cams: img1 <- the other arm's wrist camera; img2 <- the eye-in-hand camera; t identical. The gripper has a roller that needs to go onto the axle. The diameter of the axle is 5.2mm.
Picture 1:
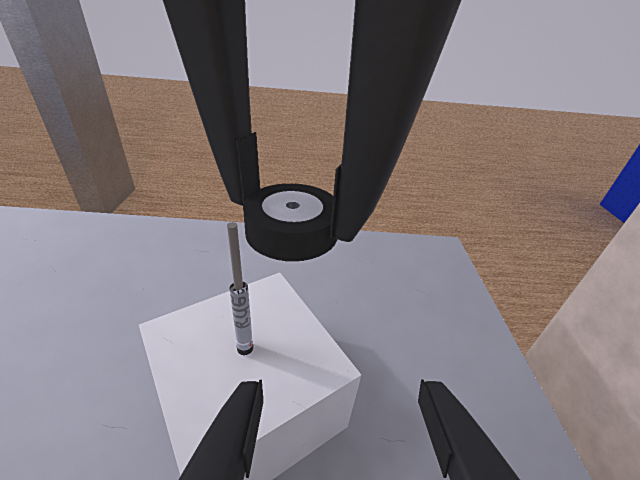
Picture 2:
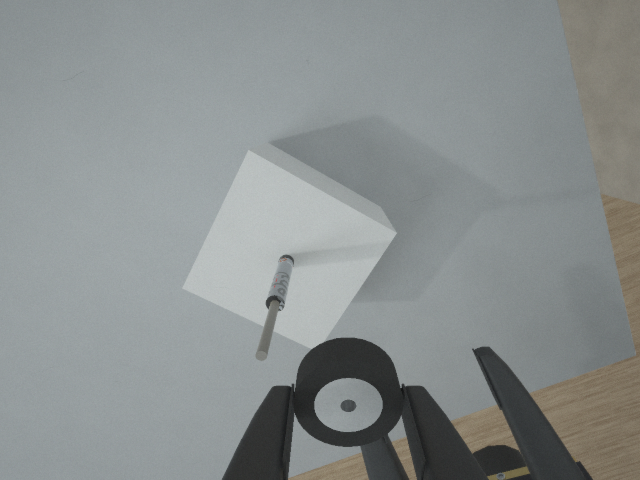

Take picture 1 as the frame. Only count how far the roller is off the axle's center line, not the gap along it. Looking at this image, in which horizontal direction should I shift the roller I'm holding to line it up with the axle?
To the left.

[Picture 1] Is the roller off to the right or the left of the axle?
It's off to the right.

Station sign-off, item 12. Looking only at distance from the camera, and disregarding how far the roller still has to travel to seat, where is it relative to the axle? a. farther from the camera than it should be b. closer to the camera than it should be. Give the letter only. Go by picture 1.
b
